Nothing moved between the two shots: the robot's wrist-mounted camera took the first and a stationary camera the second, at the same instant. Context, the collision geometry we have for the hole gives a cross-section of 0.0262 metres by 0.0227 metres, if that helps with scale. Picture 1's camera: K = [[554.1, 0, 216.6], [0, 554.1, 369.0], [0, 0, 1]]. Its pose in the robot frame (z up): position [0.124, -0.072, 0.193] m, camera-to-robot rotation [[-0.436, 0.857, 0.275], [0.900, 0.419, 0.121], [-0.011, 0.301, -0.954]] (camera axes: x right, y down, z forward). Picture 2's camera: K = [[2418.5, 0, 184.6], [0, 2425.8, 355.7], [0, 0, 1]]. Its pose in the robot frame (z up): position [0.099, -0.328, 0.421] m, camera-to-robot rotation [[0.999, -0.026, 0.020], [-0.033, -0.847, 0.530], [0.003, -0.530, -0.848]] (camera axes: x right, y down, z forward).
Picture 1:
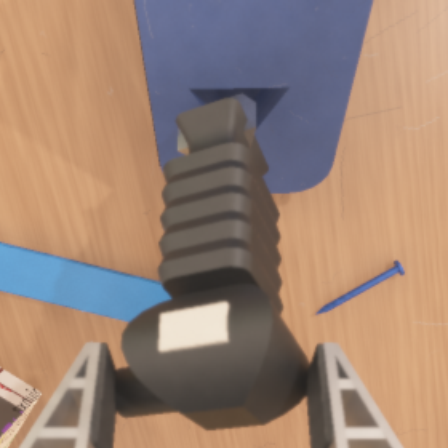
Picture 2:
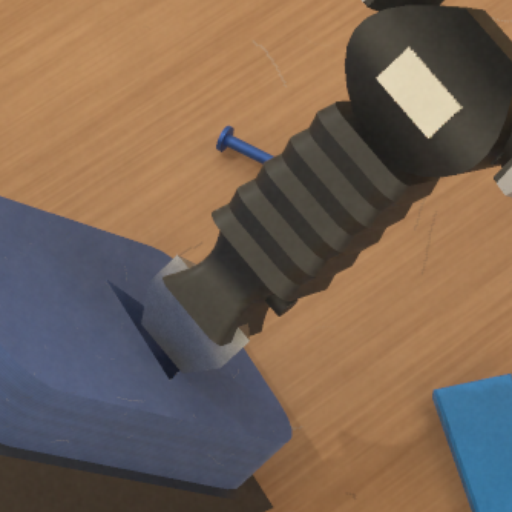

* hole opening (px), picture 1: [238, 111]
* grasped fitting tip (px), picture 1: [224, 110]
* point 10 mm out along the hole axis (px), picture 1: [239, 140]
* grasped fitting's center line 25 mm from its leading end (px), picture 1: [224, 185]
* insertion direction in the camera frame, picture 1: [0.00, -0.93, 0.38]
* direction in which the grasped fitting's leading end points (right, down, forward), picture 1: [0.01, -0.93, 0.37]
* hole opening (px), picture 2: [160, 335]
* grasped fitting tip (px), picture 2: [168, 346]
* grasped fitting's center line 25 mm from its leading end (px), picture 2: [260, 261]
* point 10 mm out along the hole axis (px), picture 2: [195, 301]
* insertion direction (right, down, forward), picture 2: [-0.68, 0.65, 0.34]
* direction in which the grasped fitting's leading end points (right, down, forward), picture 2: [-0.69, 0.64, 0.34]
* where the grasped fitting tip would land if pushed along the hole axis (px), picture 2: [165, 349]
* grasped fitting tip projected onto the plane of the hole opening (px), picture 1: [224, 108]
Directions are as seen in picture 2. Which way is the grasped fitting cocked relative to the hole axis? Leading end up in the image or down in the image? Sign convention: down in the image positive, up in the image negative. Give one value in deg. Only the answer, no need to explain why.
-1
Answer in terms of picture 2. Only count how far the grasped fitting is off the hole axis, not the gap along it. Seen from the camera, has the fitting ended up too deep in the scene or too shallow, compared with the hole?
Too shallow
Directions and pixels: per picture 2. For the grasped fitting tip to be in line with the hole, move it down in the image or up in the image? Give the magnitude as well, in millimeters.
3 mm up
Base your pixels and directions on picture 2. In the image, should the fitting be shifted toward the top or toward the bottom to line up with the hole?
Toward the top
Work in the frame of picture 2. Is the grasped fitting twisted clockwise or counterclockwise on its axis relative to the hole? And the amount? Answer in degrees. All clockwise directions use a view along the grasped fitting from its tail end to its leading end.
21 degrees counterclockwise
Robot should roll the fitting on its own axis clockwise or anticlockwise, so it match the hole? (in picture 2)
clockwise
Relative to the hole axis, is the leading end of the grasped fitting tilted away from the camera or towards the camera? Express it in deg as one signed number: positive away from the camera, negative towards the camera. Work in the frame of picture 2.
0
